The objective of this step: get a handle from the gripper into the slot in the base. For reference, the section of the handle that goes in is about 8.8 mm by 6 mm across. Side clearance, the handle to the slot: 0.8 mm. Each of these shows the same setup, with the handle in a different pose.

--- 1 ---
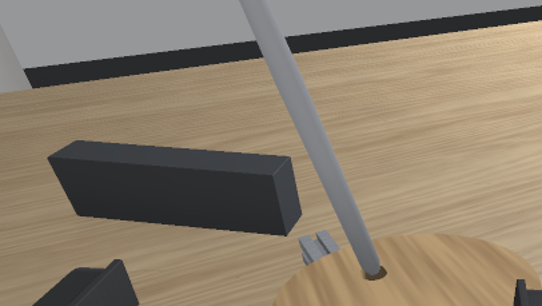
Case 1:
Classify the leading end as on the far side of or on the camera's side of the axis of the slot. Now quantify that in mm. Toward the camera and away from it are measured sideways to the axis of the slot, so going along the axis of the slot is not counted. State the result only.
Far side, 0.4 mm
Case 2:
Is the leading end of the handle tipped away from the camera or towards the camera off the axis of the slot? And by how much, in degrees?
Away, 15°
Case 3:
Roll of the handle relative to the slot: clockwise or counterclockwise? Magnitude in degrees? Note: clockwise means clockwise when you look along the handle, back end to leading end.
Clockwise, 3°

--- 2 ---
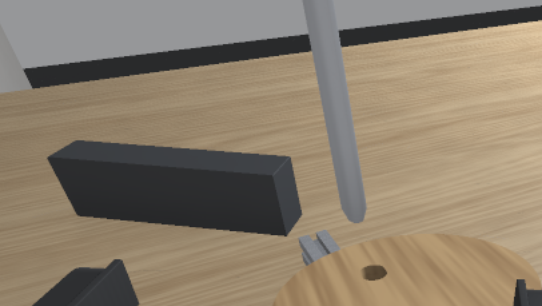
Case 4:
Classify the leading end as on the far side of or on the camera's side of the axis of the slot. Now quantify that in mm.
Far side, 9.1 mm
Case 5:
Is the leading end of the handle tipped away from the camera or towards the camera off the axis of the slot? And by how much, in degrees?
Away, 1°
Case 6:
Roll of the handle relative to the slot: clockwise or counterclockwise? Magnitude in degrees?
Counterclockwise, 22°

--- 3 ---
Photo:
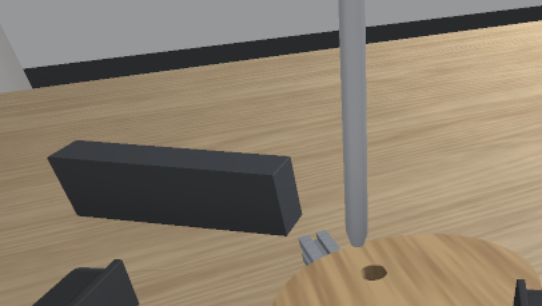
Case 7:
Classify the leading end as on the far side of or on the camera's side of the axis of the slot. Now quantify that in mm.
Far side, 3.4 mm
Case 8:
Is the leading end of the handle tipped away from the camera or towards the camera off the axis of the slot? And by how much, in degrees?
Towards, 2°
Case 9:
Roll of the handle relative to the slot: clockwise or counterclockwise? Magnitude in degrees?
Clockwise, 2°

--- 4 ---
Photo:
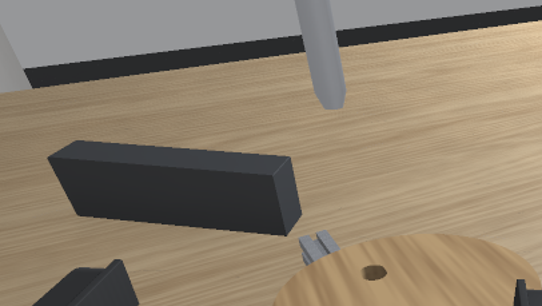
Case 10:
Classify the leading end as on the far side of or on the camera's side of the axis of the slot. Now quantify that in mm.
Camera's side, 1.1 mm
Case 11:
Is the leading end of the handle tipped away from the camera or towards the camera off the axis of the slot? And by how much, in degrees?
Away, 1°
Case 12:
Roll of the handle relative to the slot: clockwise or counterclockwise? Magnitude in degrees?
Counterclockwise, 34°

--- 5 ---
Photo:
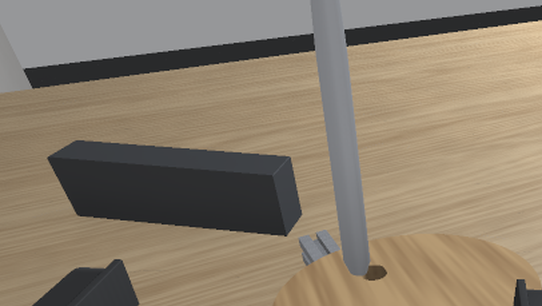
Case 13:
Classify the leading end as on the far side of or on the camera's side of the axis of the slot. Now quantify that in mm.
Camera's side, 0.3 mm
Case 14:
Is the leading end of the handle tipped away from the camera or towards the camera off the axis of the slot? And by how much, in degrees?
Towards, 4°
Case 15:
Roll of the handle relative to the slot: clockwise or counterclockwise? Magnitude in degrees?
Counterclockwise, 31°

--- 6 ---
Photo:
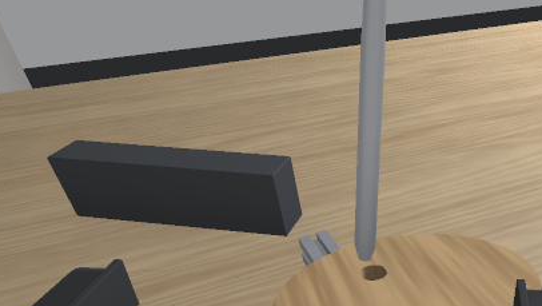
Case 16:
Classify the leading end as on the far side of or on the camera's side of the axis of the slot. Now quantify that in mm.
Far side, 9.9 mm
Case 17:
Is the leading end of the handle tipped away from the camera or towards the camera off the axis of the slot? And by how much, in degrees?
Towards, 4°
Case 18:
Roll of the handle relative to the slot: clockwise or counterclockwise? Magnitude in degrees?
Clockwise, 1°
